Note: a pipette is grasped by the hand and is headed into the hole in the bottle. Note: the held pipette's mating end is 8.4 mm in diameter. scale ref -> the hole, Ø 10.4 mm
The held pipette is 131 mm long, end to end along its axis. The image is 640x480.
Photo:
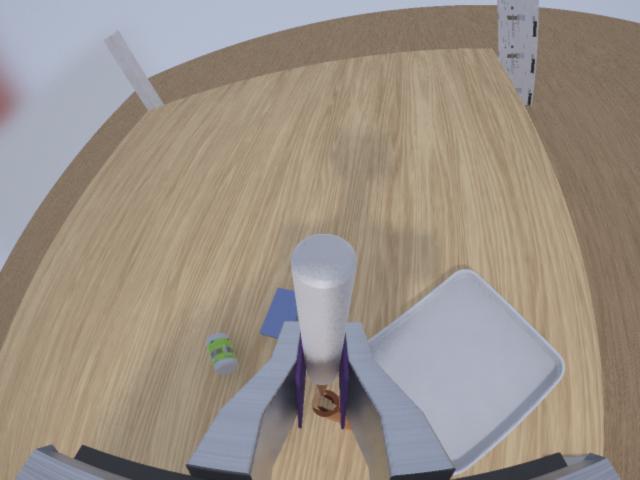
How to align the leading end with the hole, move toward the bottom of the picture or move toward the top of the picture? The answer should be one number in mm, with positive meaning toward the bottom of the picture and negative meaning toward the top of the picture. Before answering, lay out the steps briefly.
Leading end at (321, 394), hole at (325, 403)
Gap along the axis ≈ 16.3 mm
Pushed straight in, it lands at (329, 399)
Its miss has a component of 4.2 px toward the top of the picture
Scale that way ≈ 1.62 px/mm
Offset = 4.2 / 1.62 = 2.6 mm
Answer: 2.6
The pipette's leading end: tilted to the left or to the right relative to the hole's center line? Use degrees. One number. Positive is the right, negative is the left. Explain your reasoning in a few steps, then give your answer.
Leading end at (321, 394)
50 mm back along its center line: (322, 371)
If it were straight, that would be at (288, 373)
The difference has a component of 32.0 px to the right
At about 2.35 px/mm, that's 32.0 / 2.35 = 13.6 mm
Its tail end leans asin(13.6 / 50) = 16° that way, so its leading end points to the left
Answer: -16
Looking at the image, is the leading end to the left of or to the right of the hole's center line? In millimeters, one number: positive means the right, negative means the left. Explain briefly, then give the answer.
Leading end at (321, 394), hole at (325, 403)
Gap along the axis ≈ 16.3 mm
Pushed straight in, it lands at (329, 399)
Its miss has a component of 4.1 px to the right
Scale that way ≈ 1.65 px/mm
Offset = 4.1 / 1.65 = 2.5 mm
Answer: 2.5
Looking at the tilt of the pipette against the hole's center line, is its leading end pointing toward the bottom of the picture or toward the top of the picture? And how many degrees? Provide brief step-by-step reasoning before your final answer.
Leading end at (321, 394)
50 mm back along its center line: (322, 371)
If it were straight, that would be at (288, 373)
The difference has a component of 1.0 px toward the top of the picture
At about 2.33 px/mm, that's 1.0 / 2.33 = 0.4 mm
Its tail end leans asin(0.4 / 50) = 0° that way
Answer: 0°
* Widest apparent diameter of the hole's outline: 17 px
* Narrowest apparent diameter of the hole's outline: 16 px
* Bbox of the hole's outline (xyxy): [316, 395, 334, 411]
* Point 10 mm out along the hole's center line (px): (320, 400)
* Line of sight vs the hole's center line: 17°
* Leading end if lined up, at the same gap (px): (317, 399)
